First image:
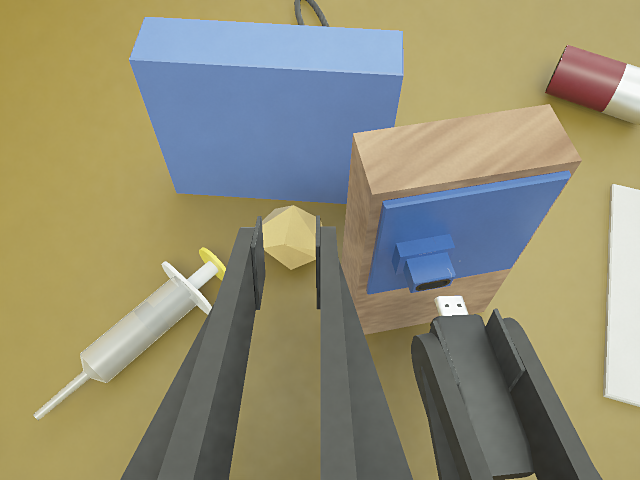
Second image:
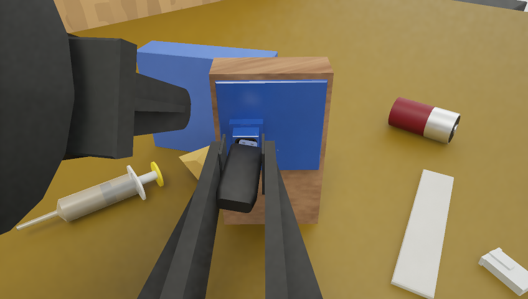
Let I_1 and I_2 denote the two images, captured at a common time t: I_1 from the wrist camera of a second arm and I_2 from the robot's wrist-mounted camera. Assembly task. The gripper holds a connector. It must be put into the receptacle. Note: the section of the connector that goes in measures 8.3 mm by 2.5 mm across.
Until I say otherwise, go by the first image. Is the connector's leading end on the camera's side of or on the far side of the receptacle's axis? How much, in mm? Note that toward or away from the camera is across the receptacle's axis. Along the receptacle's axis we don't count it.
3 mm to the camera's side
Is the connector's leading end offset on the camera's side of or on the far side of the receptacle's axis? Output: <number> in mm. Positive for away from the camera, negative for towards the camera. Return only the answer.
-3
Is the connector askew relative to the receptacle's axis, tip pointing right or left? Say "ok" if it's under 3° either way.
ok
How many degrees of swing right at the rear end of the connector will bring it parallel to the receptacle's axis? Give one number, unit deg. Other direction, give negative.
0.9
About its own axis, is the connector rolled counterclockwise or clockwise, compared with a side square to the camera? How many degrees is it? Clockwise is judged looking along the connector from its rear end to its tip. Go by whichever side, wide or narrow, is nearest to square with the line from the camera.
28.6° clockwise
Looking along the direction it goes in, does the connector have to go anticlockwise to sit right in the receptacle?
Yes
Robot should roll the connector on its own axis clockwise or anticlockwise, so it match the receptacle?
anticlockwise
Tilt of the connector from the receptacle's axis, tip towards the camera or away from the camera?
Away
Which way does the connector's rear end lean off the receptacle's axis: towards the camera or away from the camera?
Towards
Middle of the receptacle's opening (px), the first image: (433, 284)
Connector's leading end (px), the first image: (448, 297)
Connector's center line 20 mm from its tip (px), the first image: (470, 363)
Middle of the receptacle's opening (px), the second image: (245, 142)
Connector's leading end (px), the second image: (248, 142)
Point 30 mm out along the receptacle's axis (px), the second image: (242, 183)
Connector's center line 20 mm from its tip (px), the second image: (243, 164)
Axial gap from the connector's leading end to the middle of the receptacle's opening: 6 mm
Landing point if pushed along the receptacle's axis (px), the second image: (248, 135)
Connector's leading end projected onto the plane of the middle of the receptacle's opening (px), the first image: (440, 277)
